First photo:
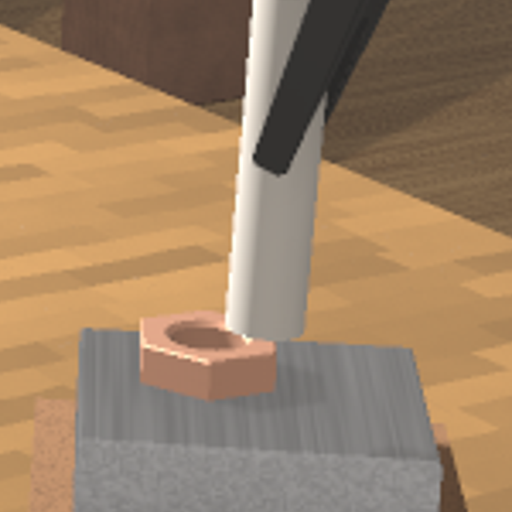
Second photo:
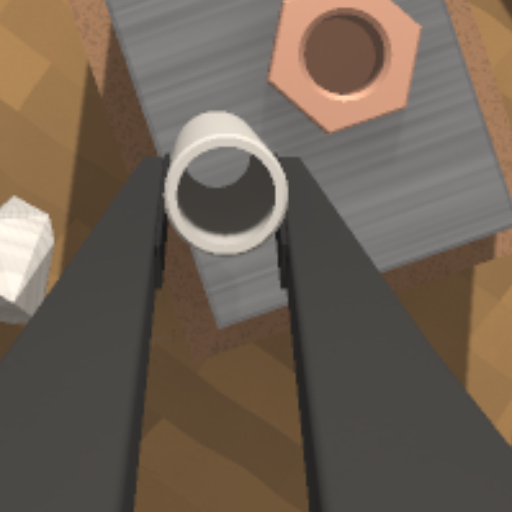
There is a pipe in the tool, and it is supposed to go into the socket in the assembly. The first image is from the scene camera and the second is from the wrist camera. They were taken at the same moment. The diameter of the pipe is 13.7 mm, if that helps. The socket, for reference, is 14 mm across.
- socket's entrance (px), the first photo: (208, 335)
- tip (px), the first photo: (264, 327)
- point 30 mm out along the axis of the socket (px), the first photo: (217, 178)
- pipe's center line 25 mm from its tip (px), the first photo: (277, 190)
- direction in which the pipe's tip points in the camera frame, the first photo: [-0.05, 0.98, 0.21]
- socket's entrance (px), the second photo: (345, 54)
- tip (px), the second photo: (216, 153)
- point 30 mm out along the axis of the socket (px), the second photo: (366, 48)
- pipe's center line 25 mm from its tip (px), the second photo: (219, 167)
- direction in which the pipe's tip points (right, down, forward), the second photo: [-0.03, -0.05, 1.00]
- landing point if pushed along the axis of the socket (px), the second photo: (216, 150)
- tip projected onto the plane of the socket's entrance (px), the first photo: (260, 389)
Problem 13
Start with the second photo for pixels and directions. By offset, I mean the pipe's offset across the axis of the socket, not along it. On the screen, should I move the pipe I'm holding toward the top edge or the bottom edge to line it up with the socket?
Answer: top
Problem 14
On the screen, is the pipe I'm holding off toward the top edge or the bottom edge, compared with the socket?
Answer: bottom
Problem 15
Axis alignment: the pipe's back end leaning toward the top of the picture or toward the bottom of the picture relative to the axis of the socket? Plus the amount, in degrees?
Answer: 1.2° down
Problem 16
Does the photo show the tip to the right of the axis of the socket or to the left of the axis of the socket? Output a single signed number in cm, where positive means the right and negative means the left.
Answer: -2.20
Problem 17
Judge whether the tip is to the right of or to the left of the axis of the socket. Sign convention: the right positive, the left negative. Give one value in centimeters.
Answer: -2.20
